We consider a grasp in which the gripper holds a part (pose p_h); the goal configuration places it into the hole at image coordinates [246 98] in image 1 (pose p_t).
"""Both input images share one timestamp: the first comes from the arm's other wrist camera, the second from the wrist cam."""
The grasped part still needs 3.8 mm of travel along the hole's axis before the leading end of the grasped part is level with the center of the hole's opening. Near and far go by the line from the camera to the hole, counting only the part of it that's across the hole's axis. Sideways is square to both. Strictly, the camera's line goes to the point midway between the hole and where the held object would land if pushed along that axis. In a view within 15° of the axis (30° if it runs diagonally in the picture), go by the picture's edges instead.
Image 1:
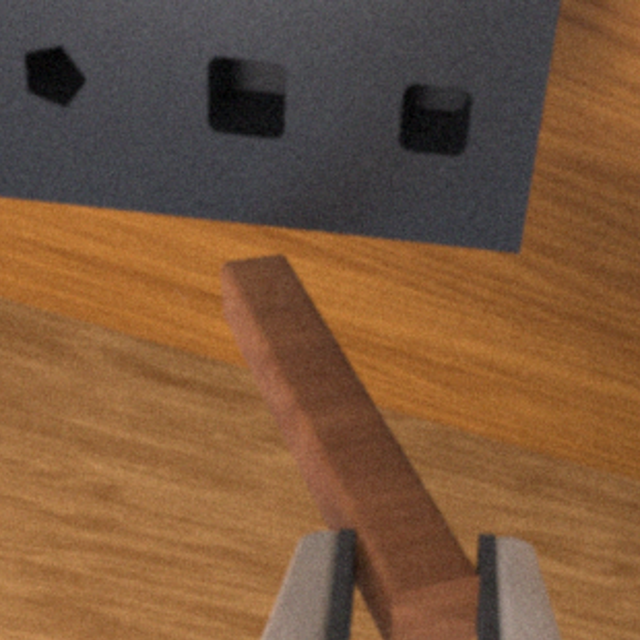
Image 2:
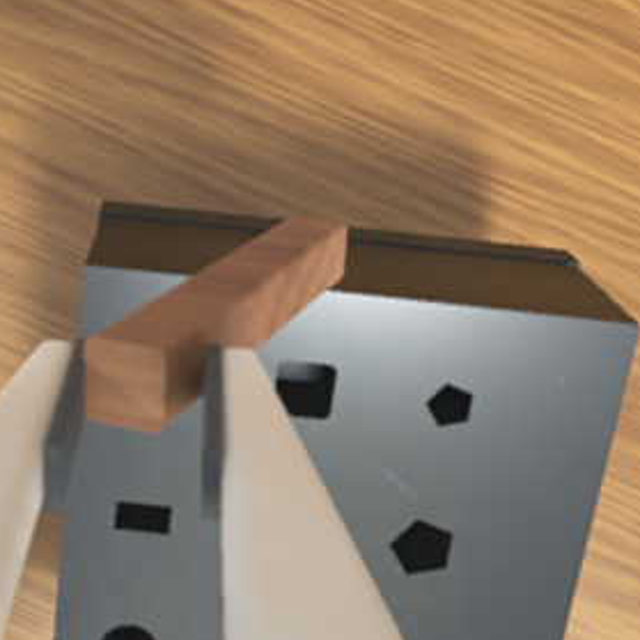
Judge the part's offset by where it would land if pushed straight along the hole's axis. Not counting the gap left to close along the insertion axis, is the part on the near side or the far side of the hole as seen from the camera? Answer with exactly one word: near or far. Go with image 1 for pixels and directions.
far
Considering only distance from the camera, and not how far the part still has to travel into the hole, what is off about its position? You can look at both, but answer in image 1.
It is too far from the camera
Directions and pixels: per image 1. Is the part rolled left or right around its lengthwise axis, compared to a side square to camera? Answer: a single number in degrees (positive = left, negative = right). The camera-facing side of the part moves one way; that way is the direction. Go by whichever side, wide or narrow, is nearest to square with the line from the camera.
-22
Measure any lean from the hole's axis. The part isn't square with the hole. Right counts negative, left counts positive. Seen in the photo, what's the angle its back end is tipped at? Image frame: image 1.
-21°
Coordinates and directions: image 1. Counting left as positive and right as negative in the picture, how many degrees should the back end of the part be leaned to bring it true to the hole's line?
21°
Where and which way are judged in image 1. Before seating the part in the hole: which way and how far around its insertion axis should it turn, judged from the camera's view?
clockwise 4°
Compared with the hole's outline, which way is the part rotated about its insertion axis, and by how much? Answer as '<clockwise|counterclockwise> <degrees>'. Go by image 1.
counterclockwise 4
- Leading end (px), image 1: (255,287)
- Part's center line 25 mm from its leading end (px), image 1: (298,366)
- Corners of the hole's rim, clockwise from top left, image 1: (207,54), (286,64), (284,140), (207,131)
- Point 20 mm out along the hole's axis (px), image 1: (227,148)
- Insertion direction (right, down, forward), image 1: [-0.01, -0.61, 0.79]
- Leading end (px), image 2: (316,247)
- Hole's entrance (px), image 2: (304,390)
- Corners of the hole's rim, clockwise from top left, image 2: (278,359), (338,365), (329,420), (270,414)
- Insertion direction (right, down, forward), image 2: [0.04, -0.32, 0.95]
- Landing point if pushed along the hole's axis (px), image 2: (314,242)
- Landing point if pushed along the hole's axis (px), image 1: (258,277)
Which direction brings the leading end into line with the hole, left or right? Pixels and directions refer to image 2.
Left
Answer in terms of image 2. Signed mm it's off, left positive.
-9 mm
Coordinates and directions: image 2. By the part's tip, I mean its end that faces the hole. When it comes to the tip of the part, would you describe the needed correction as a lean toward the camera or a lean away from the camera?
Toward
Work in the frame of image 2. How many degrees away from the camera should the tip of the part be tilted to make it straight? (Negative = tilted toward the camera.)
-8°
